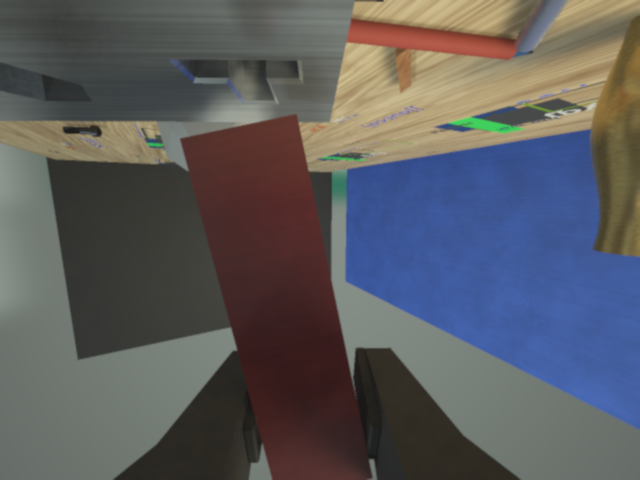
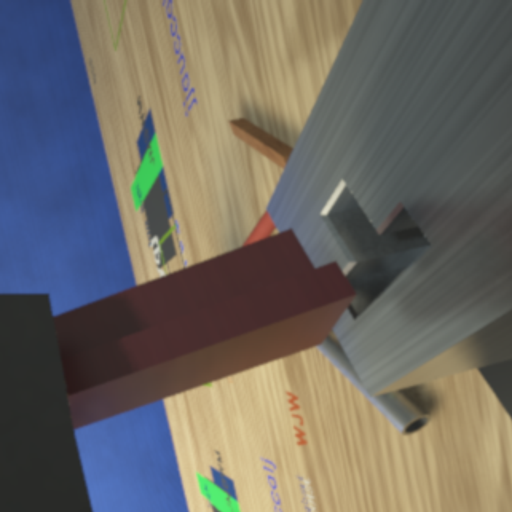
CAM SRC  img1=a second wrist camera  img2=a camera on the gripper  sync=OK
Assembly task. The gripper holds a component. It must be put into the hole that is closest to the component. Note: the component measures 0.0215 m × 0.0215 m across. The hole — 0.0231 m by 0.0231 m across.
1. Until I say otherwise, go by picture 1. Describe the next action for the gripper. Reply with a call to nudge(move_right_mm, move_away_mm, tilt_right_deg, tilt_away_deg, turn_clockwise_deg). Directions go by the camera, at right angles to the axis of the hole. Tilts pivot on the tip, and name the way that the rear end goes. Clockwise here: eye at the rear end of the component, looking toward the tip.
nudge(0.2, 5.7, -11, 4, -1)
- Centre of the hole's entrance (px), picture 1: (250, 86)
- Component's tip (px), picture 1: (251, 139)
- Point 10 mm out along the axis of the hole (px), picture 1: (252, 132)
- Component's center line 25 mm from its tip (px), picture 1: (277, 250)
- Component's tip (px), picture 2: (311, 278)
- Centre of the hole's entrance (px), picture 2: (358, 240)
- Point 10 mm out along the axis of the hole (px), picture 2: (314, 250)
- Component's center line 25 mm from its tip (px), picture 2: (193, 320)
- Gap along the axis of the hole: 12.9 mm
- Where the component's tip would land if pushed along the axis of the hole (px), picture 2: (368, 265)
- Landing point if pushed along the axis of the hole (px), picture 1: (249, 75)

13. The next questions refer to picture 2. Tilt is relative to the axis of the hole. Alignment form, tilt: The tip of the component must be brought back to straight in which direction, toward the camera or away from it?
The tip must be brought back 10° away from the camera.

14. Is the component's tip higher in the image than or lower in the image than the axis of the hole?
Lower
